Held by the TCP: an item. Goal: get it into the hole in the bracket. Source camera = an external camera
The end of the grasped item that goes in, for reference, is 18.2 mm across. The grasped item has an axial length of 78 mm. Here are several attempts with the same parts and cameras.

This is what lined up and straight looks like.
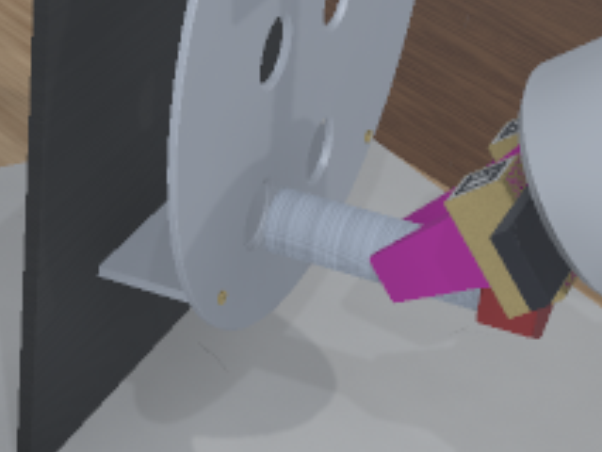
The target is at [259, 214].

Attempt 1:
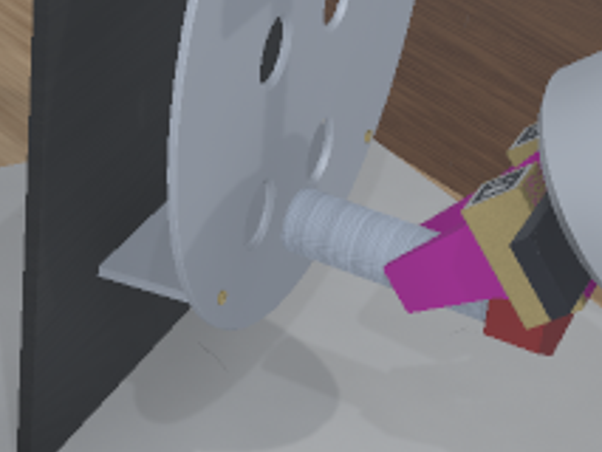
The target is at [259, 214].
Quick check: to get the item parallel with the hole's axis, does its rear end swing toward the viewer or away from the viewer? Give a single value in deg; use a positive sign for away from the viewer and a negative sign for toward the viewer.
7
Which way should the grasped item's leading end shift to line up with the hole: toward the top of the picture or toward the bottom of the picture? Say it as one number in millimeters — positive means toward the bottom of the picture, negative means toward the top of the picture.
1.7
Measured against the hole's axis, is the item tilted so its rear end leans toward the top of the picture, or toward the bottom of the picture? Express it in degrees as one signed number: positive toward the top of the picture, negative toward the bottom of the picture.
-4
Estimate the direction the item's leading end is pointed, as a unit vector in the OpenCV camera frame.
[-0.85, -0.32, 0.42]

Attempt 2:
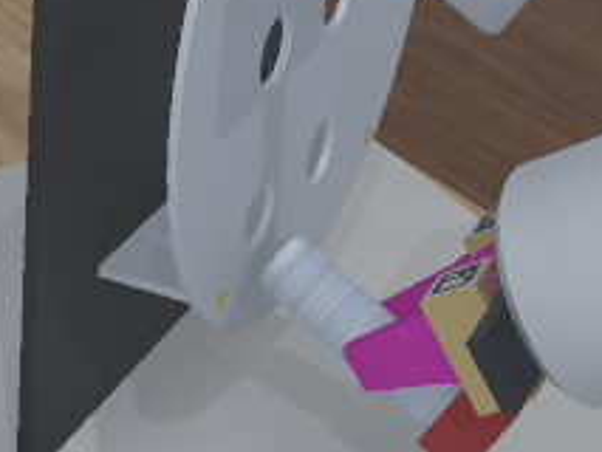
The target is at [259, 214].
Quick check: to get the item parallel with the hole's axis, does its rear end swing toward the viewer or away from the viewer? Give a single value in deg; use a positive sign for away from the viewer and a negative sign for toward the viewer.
-8
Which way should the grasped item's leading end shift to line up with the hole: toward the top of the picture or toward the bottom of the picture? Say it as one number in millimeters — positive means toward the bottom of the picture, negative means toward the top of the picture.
-10.2
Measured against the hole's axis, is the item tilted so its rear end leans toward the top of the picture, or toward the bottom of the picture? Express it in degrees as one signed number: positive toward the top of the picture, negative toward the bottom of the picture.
-25
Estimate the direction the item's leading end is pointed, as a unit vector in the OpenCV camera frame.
[-0.74, -0.66, 0.15]

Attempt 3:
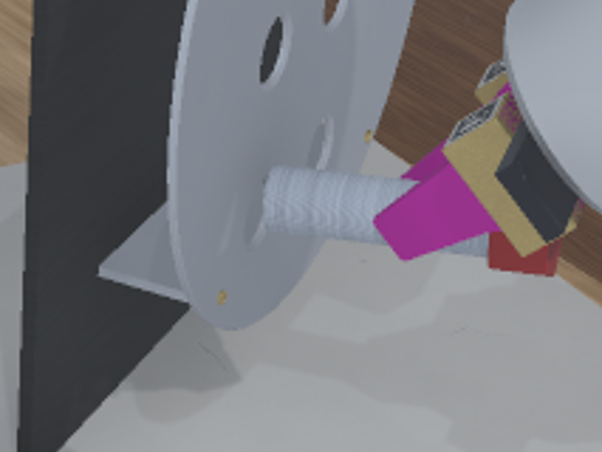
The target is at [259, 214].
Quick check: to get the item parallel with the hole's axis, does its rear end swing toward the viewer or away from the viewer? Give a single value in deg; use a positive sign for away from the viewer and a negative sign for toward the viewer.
-1
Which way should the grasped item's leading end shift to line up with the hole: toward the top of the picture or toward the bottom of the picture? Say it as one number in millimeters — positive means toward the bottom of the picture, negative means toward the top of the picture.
5.4
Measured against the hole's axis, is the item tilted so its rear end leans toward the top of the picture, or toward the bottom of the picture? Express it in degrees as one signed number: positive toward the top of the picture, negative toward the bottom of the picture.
8
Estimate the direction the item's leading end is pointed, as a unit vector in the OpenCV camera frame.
[-0.94, -0.13, 0.30]

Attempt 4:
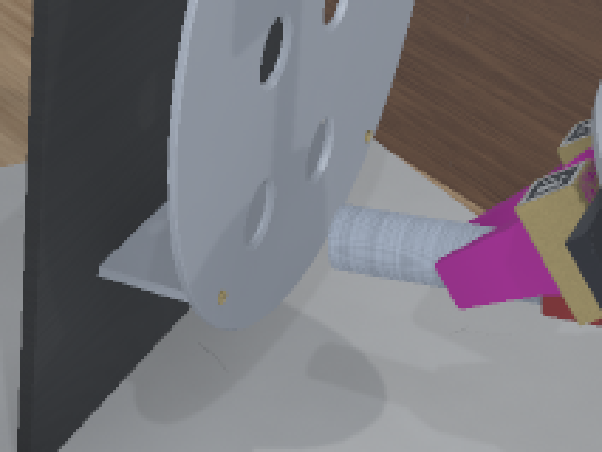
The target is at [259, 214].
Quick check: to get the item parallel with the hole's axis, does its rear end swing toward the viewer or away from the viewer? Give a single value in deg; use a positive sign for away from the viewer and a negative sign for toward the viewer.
9
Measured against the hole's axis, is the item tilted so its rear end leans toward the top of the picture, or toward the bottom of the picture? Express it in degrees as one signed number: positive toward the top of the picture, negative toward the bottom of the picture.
6
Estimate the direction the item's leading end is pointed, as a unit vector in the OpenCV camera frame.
[-0.88, -0.16, 0.46]

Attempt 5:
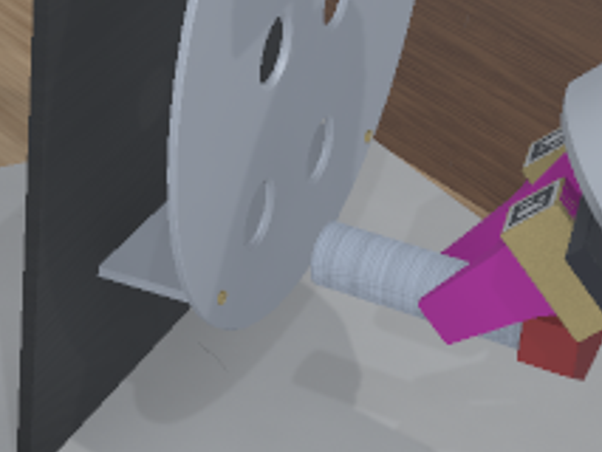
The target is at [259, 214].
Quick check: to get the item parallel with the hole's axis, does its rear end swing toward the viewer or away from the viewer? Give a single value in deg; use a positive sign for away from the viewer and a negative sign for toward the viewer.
5
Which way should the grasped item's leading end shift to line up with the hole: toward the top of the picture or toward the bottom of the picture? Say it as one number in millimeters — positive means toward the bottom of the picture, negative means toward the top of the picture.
-5.2
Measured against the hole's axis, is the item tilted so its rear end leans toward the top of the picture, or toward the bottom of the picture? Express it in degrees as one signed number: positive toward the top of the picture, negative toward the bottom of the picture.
-2
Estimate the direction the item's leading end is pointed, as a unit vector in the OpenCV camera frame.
[-0.87, -0.29, 0.40]

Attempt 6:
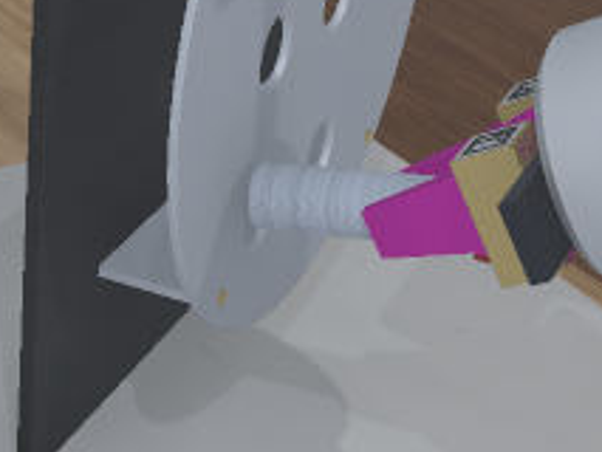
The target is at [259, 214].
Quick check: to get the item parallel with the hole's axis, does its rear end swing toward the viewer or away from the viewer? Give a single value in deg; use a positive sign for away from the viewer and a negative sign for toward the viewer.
5
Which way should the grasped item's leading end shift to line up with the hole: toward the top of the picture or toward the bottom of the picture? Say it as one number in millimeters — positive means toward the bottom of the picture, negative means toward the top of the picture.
5.2
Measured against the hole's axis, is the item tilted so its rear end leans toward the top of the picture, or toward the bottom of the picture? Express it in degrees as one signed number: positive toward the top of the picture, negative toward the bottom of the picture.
9
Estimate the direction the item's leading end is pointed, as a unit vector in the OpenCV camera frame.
[-0.91, -0.10, 0.40]

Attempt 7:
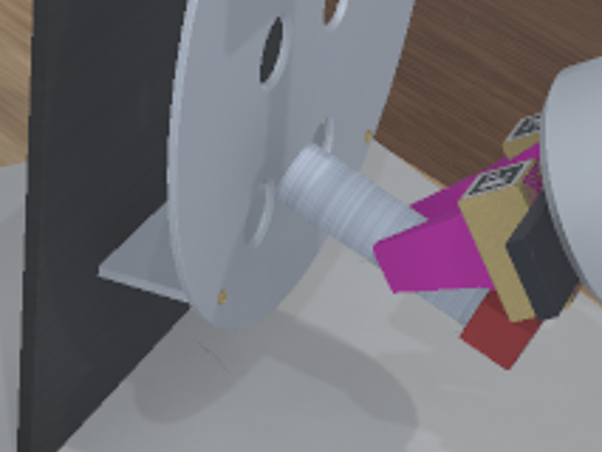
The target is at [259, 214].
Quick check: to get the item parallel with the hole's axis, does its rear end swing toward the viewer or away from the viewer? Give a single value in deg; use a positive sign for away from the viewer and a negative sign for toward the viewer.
-8
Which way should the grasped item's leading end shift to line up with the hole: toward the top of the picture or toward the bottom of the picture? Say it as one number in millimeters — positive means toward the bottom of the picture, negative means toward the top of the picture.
14.2
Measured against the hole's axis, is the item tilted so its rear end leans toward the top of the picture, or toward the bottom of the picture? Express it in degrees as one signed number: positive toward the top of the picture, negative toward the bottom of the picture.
-18
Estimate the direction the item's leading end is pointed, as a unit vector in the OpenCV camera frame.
[-0.81, -0.56, 0.16]
